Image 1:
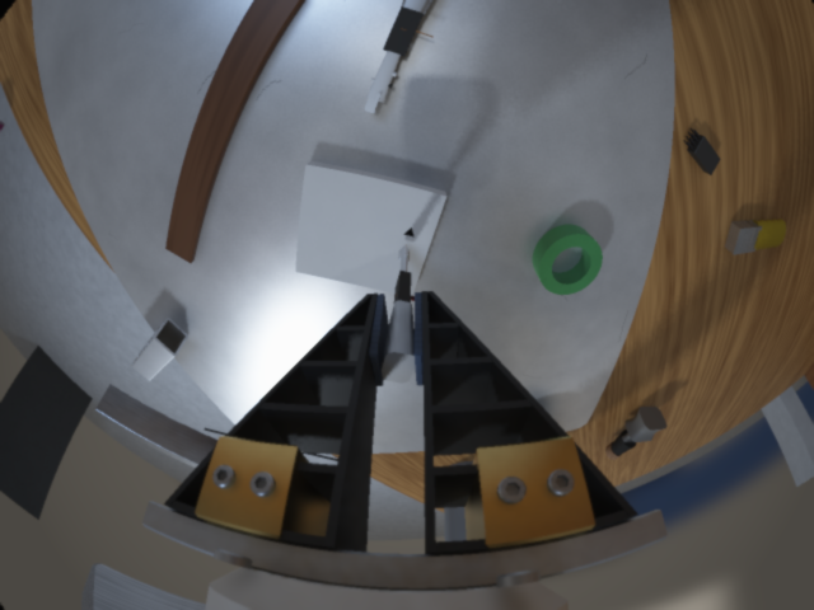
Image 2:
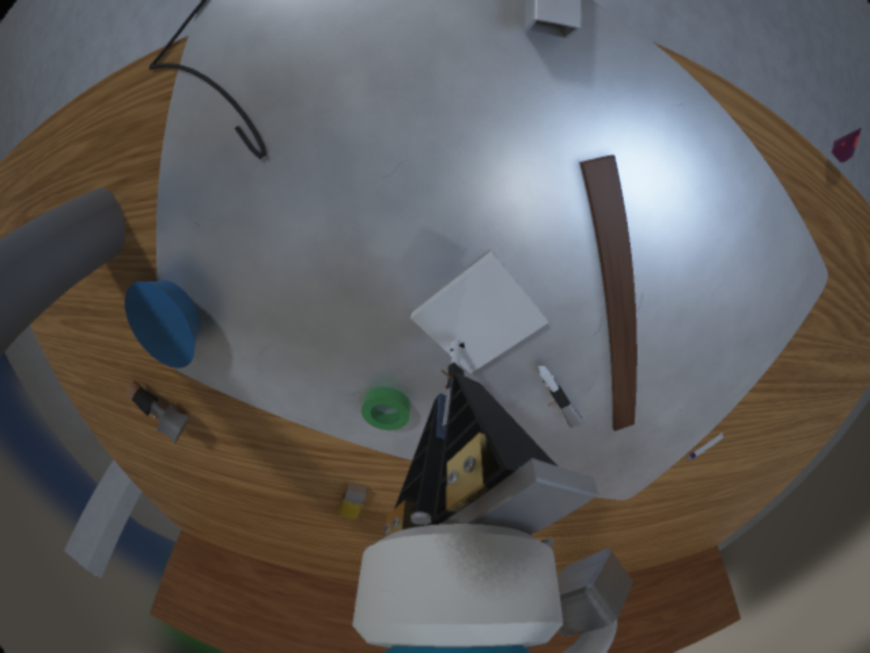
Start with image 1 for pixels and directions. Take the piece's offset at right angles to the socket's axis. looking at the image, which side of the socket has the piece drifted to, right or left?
left
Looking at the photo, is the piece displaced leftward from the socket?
Yes
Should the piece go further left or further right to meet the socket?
right
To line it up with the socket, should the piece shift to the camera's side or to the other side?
the camera's side
